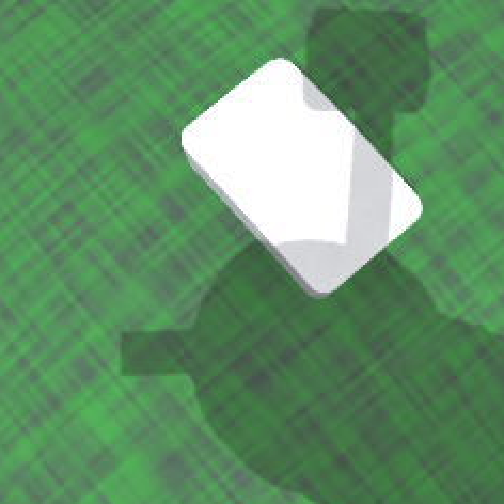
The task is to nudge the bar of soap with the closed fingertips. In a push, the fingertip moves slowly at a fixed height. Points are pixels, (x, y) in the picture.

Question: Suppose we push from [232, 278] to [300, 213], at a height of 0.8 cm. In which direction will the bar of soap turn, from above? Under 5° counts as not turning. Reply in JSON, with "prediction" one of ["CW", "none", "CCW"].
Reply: {"prediction": "CCW"}
